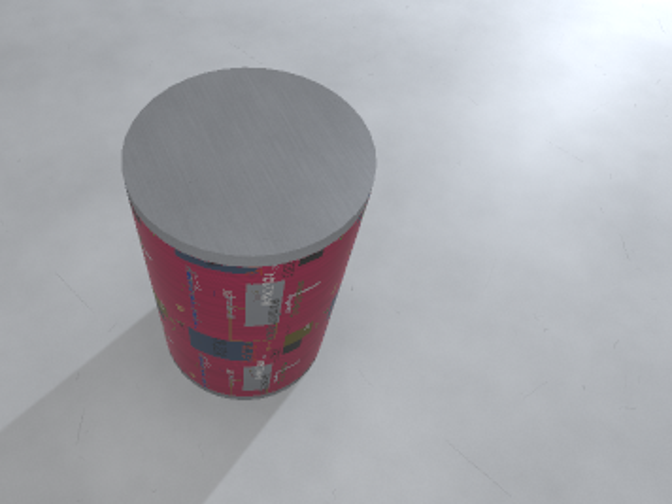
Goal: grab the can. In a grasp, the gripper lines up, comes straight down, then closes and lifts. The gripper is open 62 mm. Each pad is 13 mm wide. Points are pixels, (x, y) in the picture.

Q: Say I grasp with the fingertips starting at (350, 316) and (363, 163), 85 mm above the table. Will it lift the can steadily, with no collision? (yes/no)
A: no
